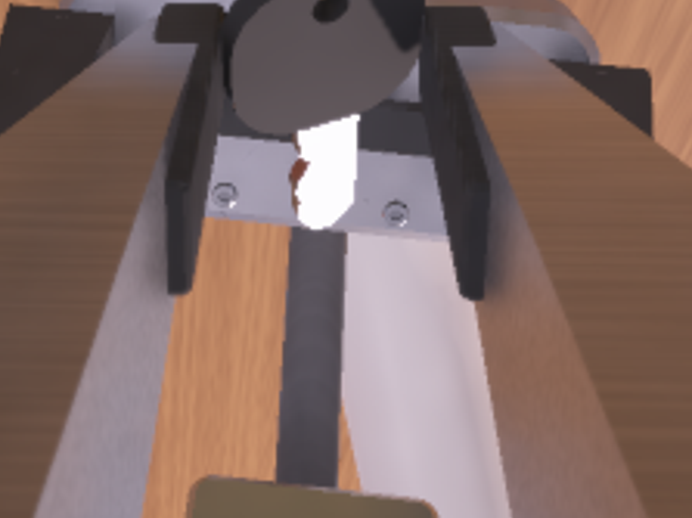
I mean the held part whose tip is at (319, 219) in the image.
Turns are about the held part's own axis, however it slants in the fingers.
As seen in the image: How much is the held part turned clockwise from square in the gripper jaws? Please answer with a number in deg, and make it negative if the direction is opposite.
-23

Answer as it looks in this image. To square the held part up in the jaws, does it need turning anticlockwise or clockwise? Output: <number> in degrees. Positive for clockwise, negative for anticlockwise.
23

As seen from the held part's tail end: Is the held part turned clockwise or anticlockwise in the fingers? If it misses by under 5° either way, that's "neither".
anticlockwise
